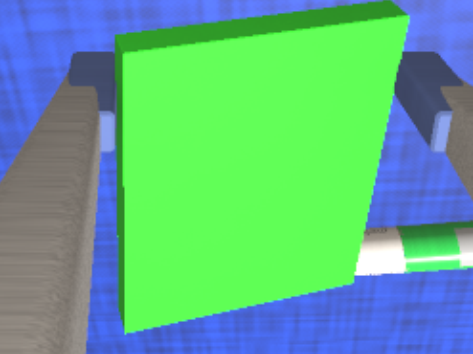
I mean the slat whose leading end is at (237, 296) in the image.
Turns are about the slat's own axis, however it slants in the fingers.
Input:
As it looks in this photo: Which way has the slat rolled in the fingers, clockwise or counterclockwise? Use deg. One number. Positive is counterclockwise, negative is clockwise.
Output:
14

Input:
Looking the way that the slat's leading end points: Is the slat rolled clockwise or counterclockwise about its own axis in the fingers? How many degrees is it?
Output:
Counterclockwise, 14°

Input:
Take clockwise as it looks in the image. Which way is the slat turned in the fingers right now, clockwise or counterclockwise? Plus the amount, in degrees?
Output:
Counterclockwise, 14°

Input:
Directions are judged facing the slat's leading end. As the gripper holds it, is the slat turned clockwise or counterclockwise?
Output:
Clockwise
